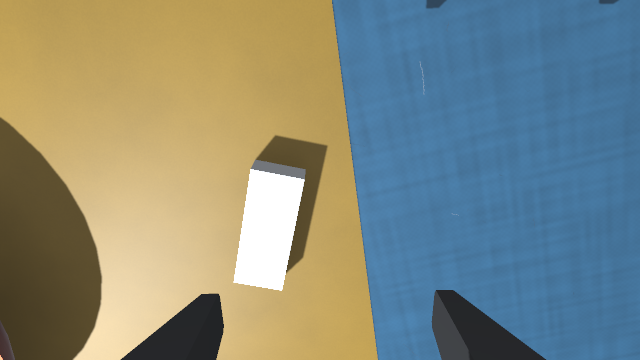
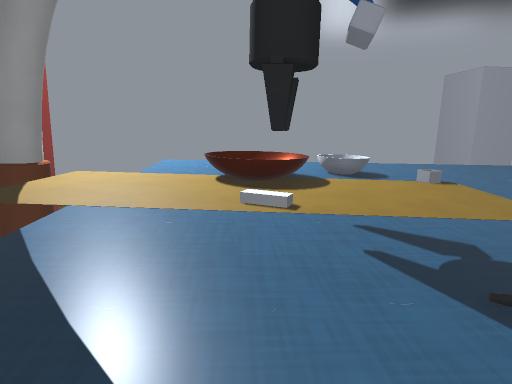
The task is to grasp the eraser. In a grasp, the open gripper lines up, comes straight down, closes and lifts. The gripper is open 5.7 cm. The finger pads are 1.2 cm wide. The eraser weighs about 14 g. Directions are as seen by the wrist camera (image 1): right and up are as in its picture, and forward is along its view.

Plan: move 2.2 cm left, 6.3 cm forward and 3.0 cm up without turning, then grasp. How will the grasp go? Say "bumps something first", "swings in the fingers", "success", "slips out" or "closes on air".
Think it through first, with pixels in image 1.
Open fingertips: [207, 192] and [340, 190]
Their height above the table: 1.7 cm
Way in: clear.
Between the pads: nothing. They close 0.4 cm short of it.
Answer: closes on air

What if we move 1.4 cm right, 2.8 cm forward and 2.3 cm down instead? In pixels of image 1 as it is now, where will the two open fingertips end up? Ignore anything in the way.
[283, 350] and [451, 348]

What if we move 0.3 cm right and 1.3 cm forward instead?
[242, 296] and [430, 293]
